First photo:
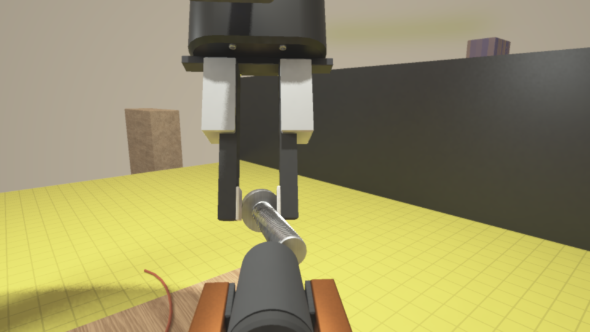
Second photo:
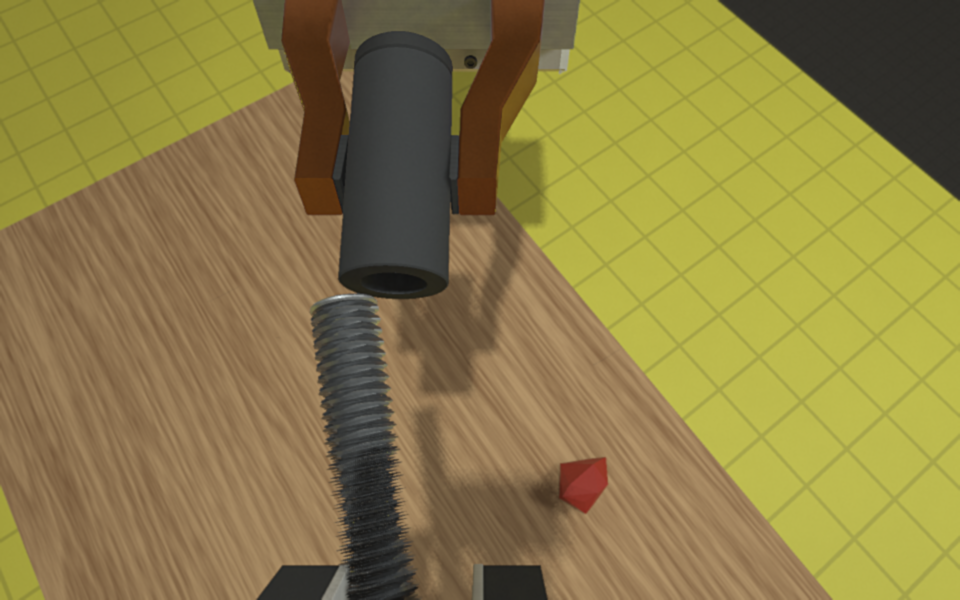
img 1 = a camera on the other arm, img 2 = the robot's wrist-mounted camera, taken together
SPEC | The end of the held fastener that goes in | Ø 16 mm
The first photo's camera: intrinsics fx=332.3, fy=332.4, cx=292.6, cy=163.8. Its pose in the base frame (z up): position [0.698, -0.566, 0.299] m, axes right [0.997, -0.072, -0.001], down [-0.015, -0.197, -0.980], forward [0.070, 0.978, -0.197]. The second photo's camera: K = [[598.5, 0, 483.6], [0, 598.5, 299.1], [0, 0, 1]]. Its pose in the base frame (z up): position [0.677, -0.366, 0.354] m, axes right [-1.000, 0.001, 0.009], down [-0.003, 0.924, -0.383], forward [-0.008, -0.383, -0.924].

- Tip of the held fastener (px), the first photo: [291, 252]
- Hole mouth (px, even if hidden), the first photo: [270, 269]
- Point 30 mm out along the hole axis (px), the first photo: [269, 246]
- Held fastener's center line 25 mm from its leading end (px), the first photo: [280, 236]
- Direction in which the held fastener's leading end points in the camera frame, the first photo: [0.26, 0.10, -0.96]
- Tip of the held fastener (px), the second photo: [343, 304]
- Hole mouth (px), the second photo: [393, 283]
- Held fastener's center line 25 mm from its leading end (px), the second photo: [357, 412]
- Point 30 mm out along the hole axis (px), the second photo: [388, 408]
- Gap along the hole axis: 7 mm
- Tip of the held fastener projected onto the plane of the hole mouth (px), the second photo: [345, 276]
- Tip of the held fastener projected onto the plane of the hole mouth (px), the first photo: [292, 257]
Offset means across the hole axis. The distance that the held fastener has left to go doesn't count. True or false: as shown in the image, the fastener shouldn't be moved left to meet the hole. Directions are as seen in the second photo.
True
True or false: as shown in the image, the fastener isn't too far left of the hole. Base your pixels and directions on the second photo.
False
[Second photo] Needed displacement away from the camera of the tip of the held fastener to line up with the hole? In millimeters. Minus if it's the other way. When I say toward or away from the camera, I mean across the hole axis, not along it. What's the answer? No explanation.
3
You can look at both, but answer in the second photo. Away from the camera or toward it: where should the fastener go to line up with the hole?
Away from it
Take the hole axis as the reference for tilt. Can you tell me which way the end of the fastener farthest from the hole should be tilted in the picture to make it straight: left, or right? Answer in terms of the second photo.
Left
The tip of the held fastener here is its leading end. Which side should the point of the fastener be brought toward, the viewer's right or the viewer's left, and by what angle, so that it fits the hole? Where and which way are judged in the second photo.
The viewer's right, 11°
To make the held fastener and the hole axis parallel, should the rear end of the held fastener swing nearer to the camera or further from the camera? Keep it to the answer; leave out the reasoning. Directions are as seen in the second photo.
Further
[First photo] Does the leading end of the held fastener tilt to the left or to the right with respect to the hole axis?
Right
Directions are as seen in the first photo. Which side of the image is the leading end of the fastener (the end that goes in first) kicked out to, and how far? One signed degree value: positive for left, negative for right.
-11°
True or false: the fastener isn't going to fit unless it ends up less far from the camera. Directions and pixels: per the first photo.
False
